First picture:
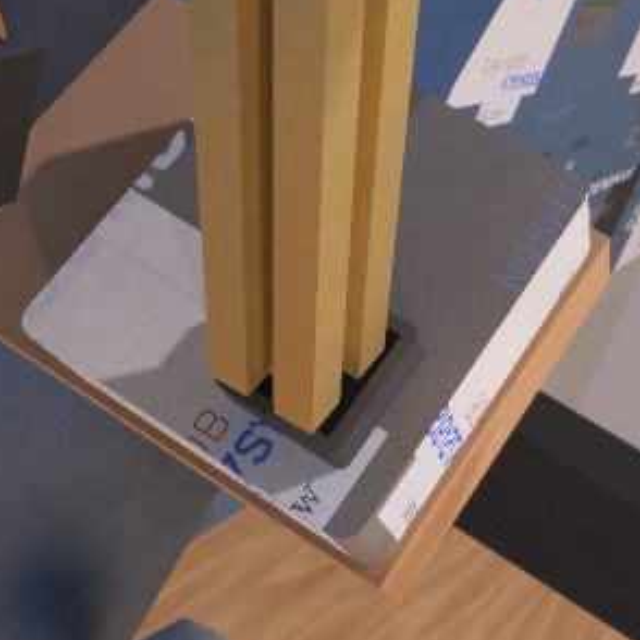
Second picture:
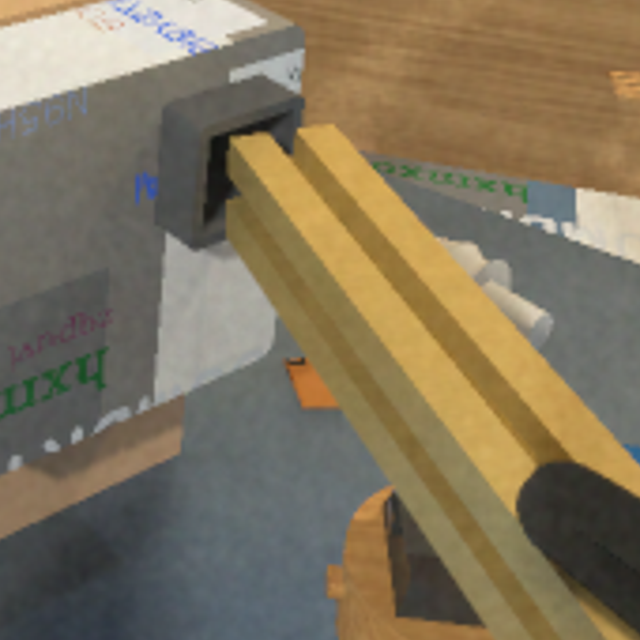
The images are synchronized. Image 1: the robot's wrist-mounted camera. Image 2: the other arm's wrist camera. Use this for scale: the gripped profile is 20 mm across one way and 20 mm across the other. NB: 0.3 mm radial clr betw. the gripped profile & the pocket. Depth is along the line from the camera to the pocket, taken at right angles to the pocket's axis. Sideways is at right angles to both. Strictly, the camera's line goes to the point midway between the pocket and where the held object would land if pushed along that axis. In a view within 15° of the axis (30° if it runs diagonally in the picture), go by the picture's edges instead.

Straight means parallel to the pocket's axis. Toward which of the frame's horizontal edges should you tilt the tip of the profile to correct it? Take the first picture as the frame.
Toward the top edge
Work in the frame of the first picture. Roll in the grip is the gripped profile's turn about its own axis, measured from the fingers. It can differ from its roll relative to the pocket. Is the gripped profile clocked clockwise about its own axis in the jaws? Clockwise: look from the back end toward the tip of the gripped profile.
Yes
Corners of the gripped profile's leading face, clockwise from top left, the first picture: (287, 295), (383, 349), (311, 434), (210, 375)
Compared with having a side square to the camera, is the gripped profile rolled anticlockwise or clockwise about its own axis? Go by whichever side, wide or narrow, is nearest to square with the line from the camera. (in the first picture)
Clockwise
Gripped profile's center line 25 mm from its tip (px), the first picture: (301, 266)
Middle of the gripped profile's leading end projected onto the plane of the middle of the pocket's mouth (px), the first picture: (305, 370)
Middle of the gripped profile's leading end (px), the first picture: (299, 361)
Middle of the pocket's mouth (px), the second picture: (248, 173)
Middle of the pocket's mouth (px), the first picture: (316, 354)
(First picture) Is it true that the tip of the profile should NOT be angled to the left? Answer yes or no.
yes
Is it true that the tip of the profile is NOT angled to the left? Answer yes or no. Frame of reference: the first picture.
no
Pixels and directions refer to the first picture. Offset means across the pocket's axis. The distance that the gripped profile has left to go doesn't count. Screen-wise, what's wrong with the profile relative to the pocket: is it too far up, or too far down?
It's too far down on the screen.
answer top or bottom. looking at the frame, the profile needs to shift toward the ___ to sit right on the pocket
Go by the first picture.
top
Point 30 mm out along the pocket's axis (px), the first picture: (274, 291)
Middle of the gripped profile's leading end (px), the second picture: (278, 179)
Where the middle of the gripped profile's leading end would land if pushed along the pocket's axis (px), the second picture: (261, 168)
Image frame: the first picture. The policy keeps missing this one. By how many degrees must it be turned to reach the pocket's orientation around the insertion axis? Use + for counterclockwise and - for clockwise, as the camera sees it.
-2°
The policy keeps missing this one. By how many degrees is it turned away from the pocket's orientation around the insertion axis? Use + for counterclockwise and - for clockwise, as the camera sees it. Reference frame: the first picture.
2°
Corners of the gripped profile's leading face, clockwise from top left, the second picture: (229, 137), (333, 124), (326, 219), (224, 234)
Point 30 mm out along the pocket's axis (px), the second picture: (369, 251)
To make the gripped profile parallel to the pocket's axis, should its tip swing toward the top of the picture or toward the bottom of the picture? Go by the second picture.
Down
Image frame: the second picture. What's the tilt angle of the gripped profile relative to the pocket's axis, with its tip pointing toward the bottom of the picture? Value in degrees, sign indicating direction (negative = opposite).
-13
